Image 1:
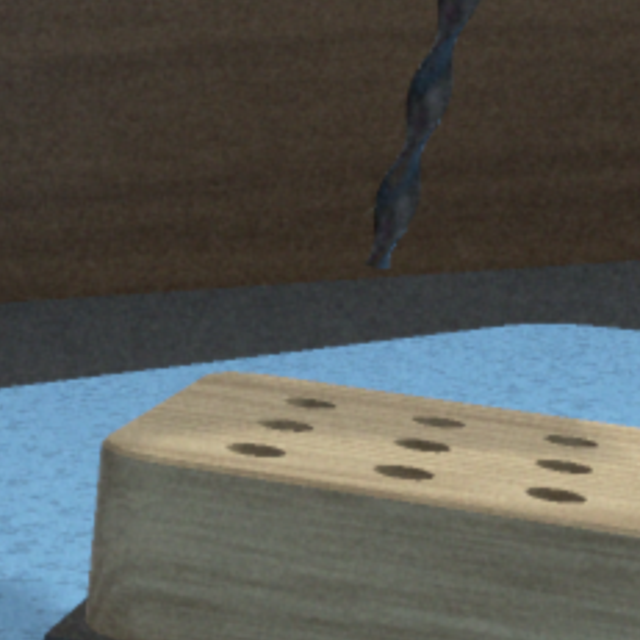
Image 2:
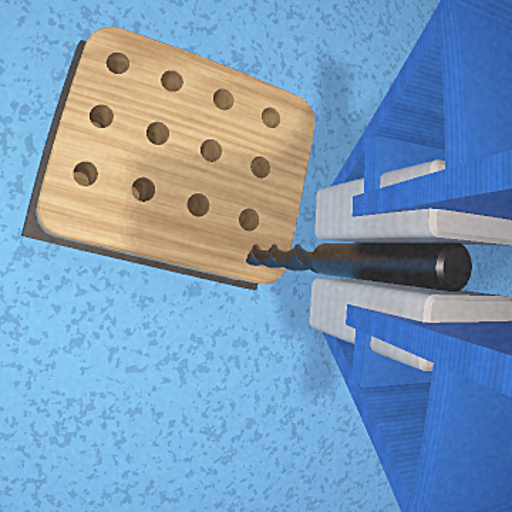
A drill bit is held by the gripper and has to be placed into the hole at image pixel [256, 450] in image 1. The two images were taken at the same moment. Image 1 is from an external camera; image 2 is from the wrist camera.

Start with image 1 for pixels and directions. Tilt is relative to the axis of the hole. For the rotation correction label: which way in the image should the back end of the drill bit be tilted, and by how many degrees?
Left, 10°
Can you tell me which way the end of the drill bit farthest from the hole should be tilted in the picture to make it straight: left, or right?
Left
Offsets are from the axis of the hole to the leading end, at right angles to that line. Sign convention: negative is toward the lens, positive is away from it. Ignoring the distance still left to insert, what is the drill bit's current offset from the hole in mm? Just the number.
40
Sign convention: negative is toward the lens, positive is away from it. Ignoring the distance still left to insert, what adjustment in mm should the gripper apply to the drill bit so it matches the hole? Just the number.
-40
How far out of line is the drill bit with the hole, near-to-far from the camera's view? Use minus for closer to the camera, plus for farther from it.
+40 mm
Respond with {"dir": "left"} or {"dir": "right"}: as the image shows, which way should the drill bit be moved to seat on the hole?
{"dir": "left"}
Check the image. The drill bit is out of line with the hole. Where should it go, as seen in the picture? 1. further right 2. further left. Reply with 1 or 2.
2
